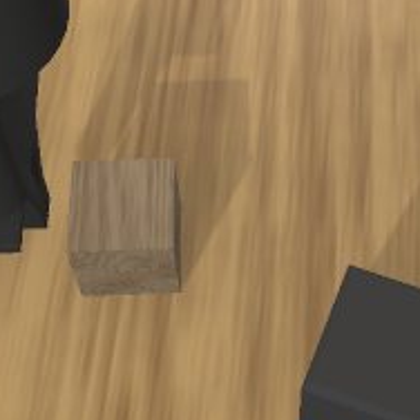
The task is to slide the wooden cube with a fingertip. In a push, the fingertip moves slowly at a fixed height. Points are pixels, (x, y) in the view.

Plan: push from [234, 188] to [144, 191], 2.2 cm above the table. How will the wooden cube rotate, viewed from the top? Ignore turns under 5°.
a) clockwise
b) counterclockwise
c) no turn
b
